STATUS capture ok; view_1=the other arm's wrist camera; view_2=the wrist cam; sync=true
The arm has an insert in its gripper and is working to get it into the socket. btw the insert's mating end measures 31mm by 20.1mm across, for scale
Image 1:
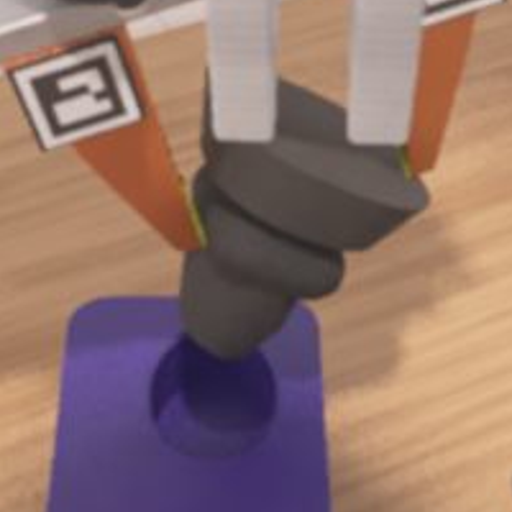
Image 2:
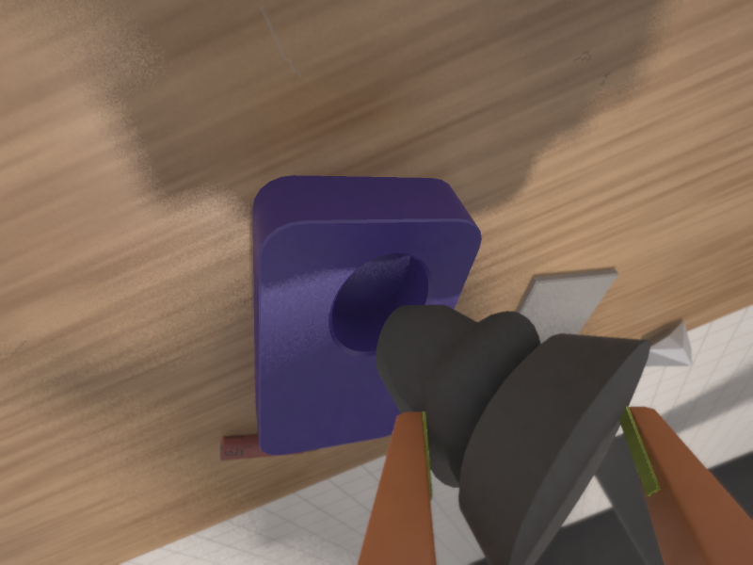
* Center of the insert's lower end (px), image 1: (212, 326)
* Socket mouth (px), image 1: (213, 389)
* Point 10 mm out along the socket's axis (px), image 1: (213, 350)
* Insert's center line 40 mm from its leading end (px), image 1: (312, 143)
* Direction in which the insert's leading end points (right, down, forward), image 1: [-0.45, 0.80, 0.40]
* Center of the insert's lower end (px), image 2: (398, 345)
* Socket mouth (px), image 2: (381, 310)
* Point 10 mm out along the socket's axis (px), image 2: (392, 341)
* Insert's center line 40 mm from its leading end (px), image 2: (567, 459)
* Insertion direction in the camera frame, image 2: [-0.27, -0.69, 0.67]
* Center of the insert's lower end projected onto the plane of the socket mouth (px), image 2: (382, 302)
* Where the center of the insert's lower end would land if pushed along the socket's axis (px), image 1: (212, 378)
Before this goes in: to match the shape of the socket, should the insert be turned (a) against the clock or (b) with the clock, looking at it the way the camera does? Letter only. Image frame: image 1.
b
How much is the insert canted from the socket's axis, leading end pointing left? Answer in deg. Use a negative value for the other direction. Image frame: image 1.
26.4
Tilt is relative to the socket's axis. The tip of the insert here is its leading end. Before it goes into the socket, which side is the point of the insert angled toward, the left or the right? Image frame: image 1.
It's angled toward the left.
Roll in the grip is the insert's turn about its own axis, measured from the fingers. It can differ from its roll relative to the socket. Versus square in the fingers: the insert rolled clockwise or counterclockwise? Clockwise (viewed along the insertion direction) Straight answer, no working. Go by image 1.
Counterclockwise
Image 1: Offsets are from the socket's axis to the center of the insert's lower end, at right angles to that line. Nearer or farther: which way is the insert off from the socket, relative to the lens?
Farther
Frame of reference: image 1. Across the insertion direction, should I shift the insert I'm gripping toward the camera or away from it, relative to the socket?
I should shift it toward the camera.
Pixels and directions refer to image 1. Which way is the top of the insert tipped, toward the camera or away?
away
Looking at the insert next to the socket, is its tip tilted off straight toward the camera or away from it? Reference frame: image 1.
Its tip is tilted off toward the camera.
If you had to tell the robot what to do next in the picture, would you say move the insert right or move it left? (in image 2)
I'd say move it left.
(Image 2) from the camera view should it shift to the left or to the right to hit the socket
to the left
